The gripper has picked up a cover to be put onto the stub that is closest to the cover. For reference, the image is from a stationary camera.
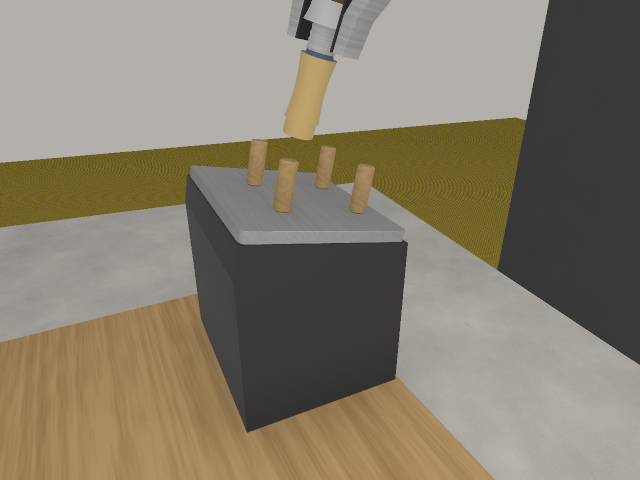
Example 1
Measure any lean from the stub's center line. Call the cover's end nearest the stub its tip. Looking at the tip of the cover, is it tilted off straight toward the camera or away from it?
Away
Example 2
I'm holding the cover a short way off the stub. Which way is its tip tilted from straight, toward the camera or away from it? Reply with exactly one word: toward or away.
away
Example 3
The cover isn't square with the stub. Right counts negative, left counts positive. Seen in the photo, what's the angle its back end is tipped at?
-6°
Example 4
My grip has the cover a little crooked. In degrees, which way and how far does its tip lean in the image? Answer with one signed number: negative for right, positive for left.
6°
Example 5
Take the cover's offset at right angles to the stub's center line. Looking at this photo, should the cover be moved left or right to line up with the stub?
It should be moved left.
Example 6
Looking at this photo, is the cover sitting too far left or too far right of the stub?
It's sitting too far right.
